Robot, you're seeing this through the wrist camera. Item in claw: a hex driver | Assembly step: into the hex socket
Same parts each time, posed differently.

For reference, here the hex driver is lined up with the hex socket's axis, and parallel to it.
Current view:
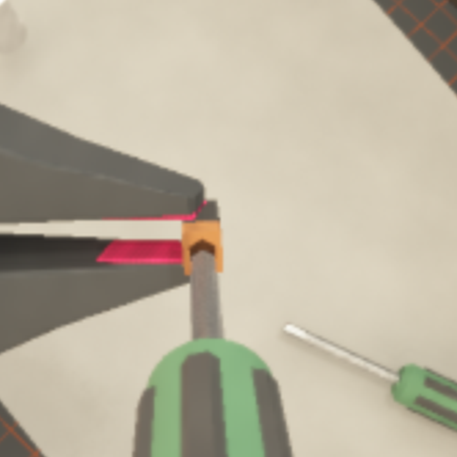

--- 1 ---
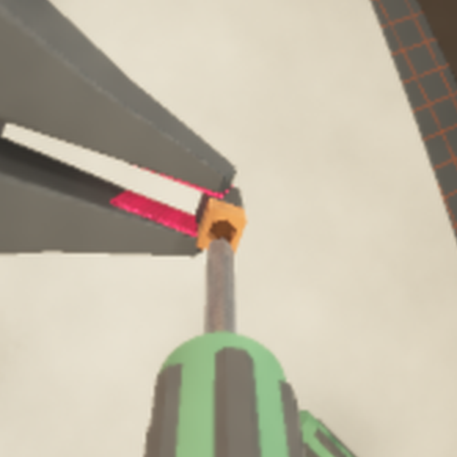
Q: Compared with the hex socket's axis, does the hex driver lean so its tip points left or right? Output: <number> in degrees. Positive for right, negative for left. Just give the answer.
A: 2.0
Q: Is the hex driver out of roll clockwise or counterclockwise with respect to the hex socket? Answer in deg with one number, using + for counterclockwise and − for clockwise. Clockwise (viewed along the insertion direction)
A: 1.3
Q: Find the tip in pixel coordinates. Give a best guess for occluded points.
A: (219,249)
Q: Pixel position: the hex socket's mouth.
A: (222,233)

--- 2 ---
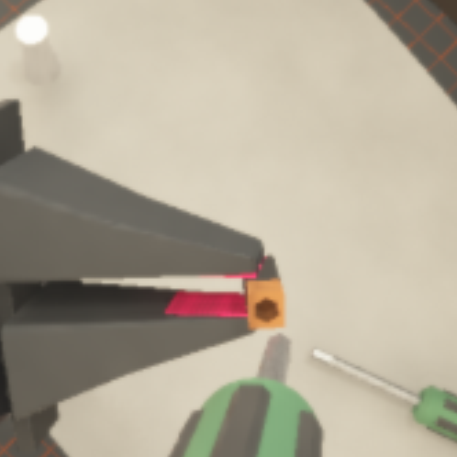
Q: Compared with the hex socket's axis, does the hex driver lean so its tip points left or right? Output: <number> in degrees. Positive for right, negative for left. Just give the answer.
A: 6.1
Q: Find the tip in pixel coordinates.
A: (279,345)
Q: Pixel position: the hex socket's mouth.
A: (266,310)

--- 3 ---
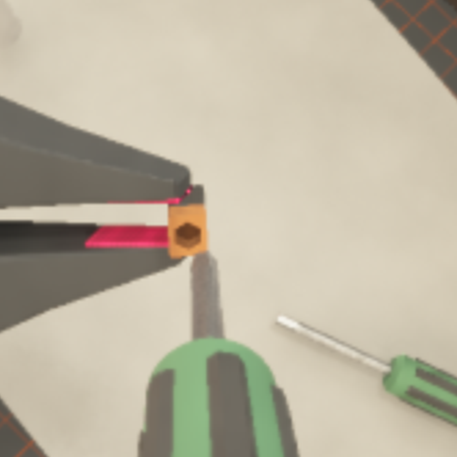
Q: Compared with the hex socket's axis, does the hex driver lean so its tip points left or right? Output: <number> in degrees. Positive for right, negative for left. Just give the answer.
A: 0.0
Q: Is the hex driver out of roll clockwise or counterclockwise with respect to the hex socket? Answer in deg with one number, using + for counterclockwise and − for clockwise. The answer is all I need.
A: -20.9
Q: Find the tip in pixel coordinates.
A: (203,262)
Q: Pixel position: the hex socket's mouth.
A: (188,235)

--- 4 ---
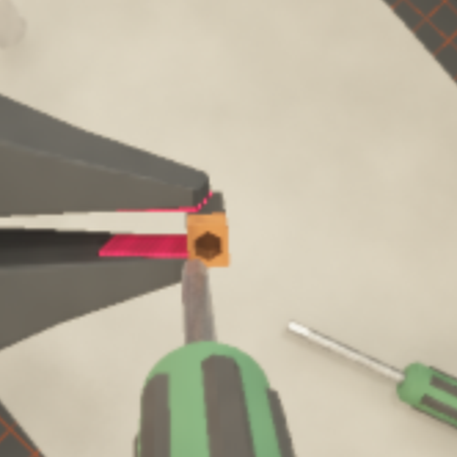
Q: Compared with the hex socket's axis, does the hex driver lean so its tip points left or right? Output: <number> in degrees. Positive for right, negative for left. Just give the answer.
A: -1.1
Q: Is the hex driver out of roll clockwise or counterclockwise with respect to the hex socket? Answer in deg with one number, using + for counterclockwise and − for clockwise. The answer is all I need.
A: -21.1
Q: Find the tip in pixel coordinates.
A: (194,270)
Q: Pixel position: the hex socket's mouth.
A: (208,246)

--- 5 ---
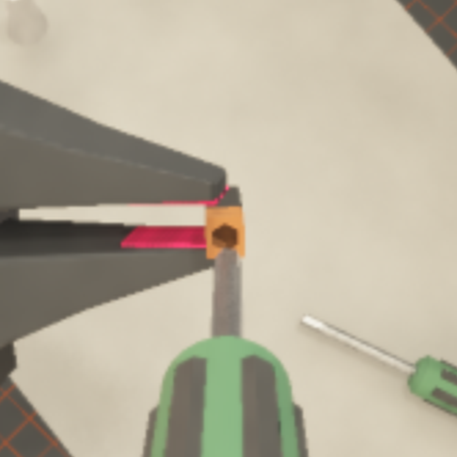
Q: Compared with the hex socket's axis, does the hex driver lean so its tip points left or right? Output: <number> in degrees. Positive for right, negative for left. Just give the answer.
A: 1.7
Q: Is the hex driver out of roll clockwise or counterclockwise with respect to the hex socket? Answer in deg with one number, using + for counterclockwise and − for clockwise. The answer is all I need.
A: 21.4
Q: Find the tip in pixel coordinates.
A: (228,259)
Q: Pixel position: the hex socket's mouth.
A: (225,237)

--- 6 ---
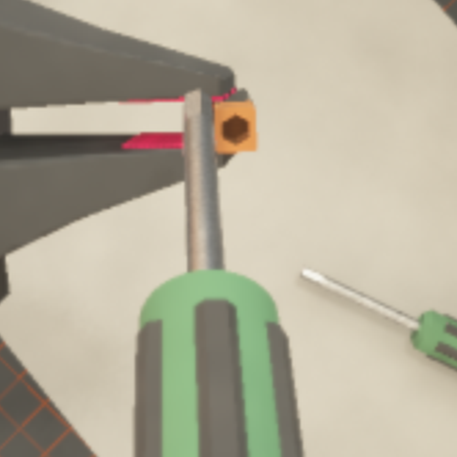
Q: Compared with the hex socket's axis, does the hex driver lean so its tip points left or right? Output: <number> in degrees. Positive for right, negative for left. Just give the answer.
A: -0.8
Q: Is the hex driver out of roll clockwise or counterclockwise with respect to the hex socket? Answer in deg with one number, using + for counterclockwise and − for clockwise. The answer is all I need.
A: -13.3
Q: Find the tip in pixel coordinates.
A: (197,100)
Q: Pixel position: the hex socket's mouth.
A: (235,130)
